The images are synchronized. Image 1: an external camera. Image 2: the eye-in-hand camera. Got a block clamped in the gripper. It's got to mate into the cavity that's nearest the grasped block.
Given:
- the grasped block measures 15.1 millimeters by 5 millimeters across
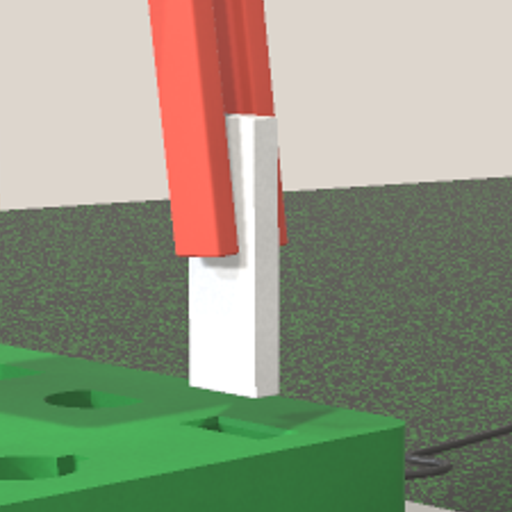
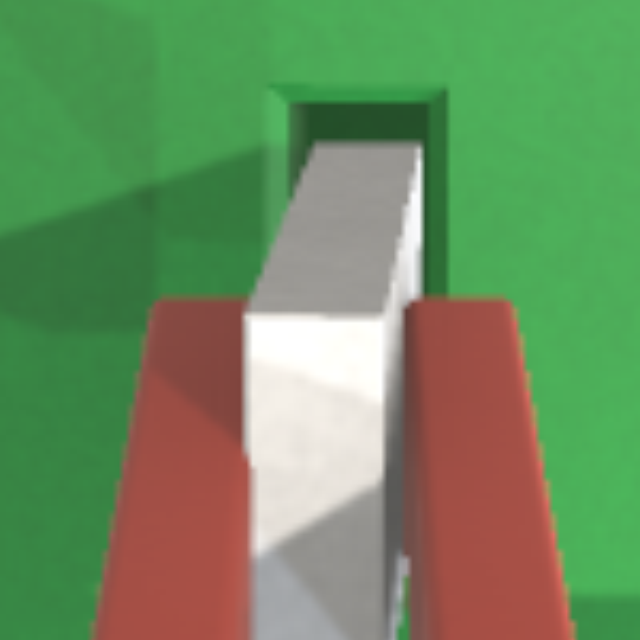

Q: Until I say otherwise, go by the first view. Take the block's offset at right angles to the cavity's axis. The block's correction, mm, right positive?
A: 0.6 mm
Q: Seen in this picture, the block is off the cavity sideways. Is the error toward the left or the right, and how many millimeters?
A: Toward the left, 0.6 mm
